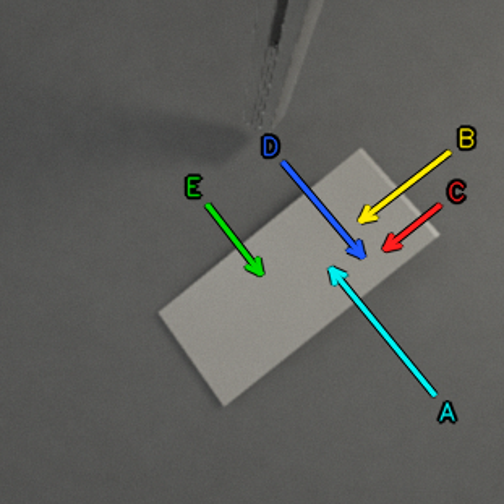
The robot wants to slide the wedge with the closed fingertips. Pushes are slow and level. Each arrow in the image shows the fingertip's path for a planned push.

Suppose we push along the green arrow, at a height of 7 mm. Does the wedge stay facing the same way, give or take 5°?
No.
